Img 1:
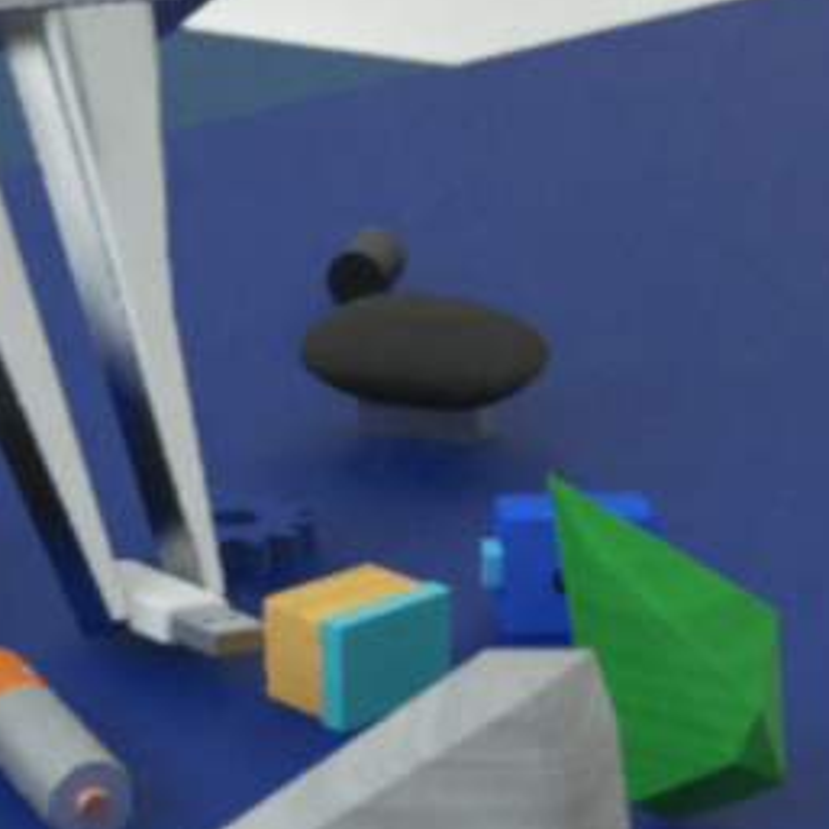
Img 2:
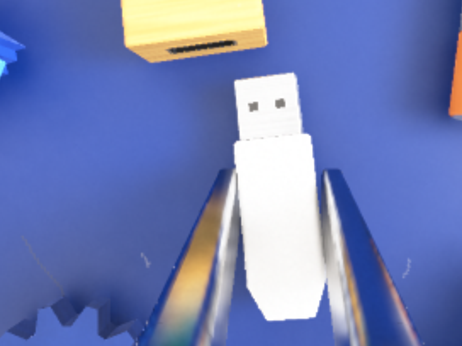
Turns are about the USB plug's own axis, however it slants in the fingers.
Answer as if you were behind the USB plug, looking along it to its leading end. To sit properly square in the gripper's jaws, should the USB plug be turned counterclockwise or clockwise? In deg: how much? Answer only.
9 degrees clockwise
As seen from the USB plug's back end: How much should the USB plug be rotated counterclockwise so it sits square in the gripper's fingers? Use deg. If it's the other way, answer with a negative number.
-9
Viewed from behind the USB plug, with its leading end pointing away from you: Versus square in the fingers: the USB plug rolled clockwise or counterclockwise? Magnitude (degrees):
9 degrees counterclockwise
